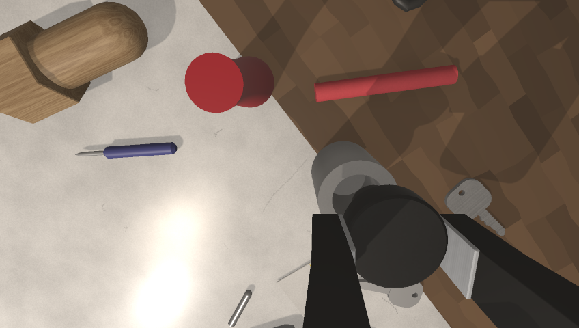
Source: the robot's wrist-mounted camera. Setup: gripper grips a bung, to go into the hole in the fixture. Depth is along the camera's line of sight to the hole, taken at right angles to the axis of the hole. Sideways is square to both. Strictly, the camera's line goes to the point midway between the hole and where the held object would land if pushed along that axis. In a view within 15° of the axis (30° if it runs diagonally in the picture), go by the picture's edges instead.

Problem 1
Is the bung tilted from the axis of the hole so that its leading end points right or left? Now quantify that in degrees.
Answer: Right, 1 deg
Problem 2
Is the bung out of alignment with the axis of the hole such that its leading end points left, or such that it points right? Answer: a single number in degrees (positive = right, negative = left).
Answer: 1
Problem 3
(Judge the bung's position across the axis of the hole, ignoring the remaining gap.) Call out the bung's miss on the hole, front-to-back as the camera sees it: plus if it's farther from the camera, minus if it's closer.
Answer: +3.1 mm
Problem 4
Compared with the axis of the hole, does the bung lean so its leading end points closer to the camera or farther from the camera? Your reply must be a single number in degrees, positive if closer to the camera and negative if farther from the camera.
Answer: -5
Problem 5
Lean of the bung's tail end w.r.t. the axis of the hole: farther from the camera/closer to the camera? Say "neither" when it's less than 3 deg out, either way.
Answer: Closer
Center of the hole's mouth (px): (358, 199)
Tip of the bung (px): (372, 205)
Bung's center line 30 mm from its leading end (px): (390, 234)
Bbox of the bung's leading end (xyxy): [350, 185, 394, 226]
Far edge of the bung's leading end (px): (383, 223)
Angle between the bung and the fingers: 5 deg
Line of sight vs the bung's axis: 23 deg
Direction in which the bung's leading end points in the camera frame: [0.06, -0.18, 0.98]
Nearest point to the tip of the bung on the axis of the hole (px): (361, 205)
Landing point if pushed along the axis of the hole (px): (368, 200)
